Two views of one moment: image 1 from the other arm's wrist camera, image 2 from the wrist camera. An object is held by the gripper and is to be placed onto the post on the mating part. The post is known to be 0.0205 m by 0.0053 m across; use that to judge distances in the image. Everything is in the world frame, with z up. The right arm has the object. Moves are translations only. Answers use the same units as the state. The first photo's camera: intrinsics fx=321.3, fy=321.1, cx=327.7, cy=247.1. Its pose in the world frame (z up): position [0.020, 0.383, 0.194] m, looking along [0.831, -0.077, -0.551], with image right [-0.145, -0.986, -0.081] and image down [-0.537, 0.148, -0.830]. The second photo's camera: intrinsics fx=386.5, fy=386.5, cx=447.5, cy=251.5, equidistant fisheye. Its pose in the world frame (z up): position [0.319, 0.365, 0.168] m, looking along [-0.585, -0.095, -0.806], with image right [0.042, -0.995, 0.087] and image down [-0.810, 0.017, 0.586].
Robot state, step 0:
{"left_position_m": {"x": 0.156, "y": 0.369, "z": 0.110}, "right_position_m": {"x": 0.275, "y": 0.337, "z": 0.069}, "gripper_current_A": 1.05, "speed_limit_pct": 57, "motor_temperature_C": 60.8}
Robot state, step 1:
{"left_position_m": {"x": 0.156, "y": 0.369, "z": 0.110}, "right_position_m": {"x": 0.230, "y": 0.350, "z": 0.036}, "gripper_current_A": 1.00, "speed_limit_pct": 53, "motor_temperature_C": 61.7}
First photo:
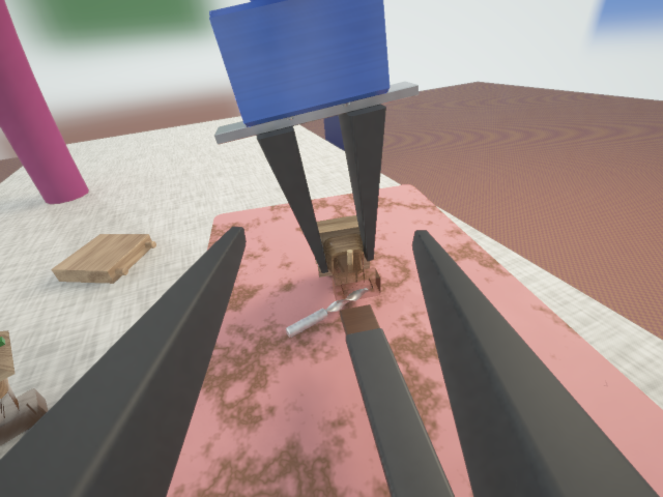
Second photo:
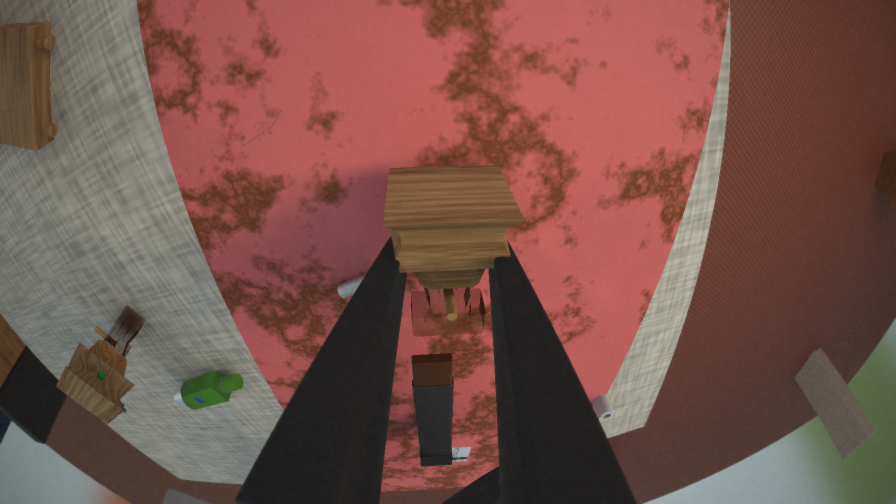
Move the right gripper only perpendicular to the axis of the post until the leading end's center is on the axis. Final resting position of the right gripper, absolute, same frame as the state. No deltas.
{"x": 0.230, "y": 0.358, "z": 0.040}
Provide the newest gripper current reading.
1.00 A
